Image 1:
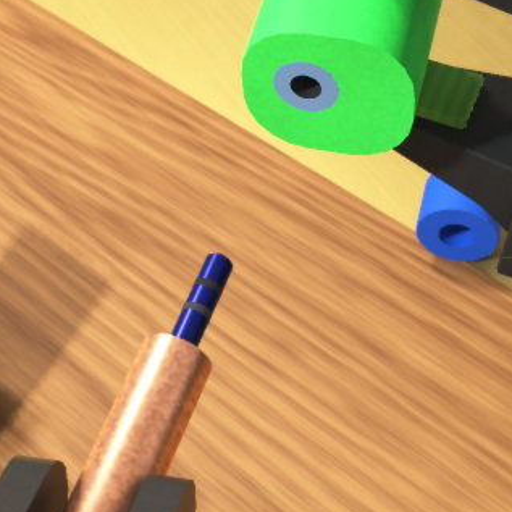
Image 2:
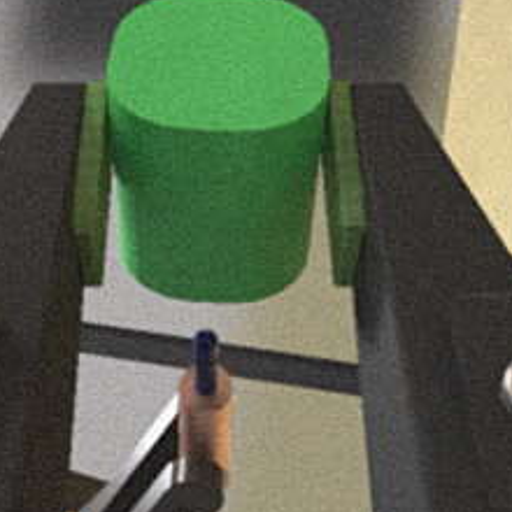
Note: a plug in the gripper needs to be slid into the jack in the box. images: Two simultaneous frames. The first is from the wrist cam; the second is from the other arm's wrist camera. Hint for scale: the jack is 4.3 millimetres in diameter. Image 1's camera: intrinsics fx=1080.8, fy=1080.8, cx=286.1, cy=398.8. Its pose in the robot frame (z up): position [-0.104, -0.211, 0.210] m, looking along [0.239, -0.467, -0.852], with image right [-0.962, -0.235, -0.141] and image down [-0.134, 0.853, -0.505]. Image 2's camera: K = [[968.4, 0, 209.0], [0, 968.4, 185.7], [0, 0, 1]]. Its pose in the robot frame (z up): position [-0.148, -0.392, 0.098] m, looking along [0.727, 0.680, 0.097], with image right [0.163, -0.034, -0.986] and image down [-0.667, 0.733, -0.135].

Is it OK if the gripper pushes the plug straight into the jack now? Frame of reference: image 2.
Not yet. Tilt the plug's tail end 6° towards the camera, pivoting on its tip. Shift the plug 3.8 mm towards the camera. Then guide it straight in.
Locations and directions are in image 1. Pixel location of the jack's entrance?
(305, 87)
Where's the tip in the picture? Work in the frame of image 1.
(221, 259)
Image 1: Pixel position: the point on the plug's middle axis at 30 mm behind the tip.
(122, 476)
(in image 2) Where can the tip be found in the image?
(206, 337)
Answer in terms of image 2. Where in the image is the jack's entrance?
(205, 208)
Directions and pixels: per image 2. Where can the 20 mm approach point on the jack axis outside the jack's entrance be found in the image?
(204, 318)
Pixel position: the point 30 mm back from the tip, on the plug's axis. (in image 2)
(205, 437)
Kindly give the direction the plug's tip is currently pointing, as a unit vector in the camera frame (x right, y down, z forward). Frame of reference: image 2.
[0.00, -0.66, -0.75]
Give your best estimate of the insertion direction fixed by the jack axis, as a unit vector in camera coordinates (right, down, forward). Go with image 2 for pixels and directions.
[0.01, -0.74, -0.68]
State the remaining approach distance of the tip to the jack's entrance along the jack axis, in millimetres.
28.8 mm
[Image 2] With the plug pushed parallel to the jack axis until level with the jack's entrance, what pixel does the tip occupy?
(207, 186)
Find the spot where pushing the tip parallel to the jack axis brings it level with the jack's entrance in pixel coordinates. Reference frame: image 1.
(277, 82)
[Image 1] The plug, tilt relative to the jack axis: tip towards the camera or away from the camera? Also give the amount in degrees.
Towards, 1°
